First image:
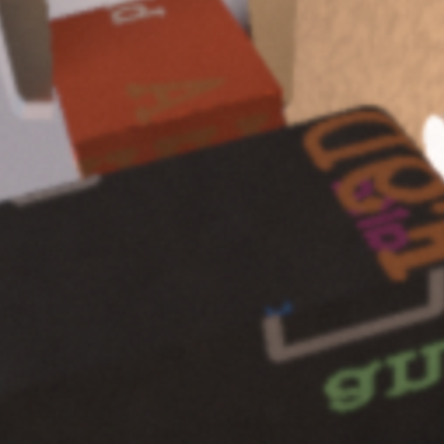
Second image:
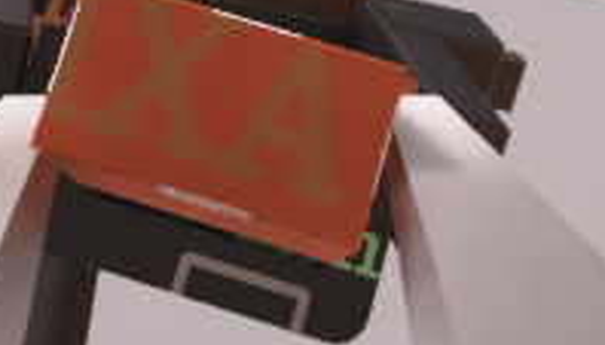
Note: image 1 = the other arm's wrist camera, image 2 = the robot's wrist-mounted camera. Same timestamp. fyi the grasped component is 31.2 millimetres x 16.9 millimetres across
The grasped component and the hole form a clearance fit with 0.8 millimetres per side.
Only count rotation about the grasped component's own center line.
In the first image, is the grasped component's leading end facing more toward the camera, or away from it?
toward
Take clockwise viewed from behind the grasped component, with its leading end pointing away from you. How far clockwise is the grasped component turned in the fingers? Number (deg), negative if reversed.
17
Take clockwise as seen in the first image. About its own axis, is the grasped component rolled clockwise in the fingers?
no
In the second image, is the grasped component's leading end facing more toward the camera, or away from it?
away
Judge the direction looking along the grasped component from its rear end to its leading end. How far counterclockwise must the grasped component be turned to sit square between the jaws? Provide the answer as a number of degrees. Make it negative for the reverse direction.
17
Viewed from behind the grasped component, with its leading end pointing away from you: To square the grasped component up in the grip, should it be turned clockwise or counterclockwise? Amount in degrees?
counterclockwise, 17°
